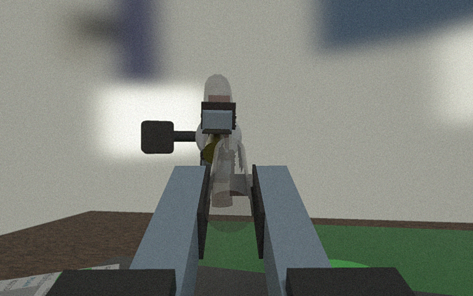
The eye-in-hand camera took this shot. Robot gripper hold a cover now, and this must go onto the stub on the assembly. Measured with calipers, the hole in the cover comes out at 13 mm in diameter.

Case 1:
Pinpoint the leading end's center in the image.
[229, 152]
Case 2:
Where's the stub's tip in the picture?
[214, 153]
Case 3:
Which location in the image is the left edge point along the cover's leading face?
[214, 152]
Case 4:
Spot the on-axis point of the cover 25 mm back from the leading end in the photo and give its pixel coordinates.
[229, 170]
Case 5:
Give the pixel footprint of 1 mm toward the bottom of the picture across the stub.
1.8
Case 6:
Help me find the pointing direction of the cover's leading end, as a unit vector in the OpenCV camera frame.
[-0.02, -0.34, 0.94]
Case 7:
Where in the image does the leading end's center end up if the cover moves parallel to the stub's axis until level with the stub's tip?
[229, 151]
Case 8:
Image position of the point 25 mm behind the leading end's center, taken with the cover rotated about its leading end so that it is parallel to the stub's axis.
[231, 160]
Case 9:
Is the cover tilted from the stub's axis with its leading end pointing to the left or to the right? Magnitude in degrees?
1.7° right
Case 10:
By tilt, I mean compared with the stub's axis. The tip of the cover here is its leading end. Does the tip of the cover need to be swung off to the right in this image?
No.
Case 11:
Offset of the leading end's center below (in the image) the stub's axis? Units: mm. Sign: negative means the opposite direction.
-1
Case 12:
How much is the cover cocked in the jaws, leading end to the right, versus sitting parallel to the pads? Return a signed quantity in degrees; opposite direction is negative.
0.0
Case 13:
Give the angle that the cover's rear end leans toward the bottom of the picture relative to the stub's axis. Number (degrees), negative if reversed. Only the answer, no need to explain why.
10.9
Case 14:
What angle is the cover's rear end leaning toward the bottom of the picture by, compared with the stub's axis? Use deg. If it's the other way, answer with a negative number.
10.9
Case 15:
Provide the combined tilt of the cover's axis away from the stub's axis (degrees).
11.1
